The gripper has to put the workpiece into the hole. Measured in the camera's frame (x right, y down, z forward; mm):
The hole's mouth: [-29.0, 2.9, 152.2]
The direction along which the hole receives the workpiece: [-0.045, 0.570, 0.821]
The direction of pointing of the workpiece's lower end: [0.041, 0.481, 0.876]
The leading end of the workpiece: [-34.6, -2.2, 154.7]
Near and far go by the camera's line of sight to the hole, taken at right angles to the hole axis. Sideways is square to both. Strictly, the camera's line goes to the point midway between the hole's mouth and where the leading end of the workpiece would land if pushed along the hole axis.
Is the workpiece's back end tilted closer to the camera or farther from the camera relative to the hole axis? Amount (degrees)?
Closer, 4.4 degrees
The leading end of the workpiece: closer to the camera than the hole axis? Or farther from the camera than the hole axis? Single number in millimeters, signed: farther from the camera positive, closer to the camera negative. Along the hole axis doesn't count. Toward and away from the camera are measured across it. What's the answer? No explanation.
7
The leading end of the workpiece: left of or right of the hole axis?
Left
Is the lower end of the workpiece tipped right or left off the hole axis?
Right
